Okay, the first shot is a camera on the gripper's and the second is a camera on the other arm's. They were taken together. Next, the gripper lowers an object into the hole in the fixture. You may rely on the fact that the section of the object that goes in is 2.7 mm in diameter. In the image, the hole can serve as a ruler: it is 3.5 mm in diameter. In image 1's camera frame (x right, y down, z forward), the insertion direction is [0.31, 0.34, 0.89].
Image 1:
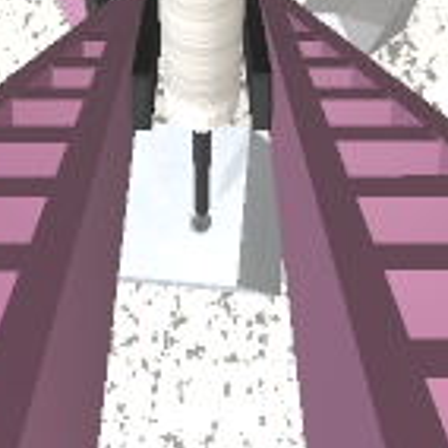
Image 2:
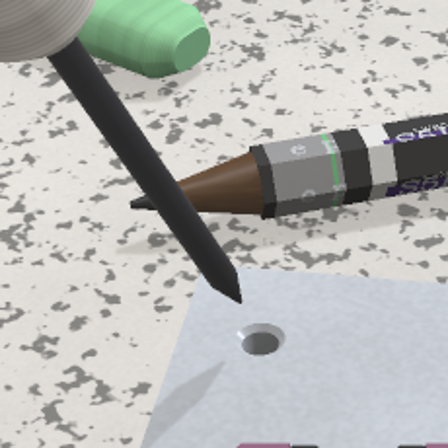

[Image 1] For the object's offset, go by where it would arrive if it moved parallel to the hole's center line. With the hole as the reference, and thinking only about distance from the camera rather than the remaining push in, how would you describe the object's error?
Closer to the camera than the target
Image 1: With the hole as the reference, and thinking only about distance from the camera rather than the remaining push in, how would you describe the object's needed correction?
Further from the camera
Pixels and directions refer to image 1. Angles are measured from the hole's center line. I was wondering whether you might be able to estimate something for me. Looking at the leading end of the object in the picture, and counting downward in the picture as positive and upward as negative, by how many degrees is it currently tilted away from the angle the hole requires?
+22°
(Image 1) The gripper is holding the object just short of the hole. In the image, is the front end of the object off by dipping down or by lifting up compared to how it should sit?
down
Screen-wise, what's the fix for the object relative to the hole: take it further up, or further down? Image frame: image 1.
Take it further down on the screen.
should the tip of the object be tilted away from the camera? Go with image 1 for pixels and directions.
no
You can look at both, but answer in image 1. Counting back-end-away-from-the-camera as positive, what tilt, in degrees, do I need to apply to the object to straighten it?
10 degrees
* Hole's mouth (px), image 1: [201, 220]
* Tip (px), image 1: [201, 217]
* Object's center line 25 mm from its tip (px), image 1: [201, 147]
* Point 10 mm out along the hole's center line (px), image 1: [182, 213]
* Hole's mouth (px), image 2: [260, 339]
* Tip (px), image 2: [240, 302]
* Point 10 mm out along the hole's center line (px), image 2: [254, 252]
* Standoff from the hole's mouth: 4.4 mm
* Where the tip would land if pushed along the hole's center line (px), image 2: [243, 338]
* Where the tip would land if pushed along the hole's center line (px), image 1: [209, 220]
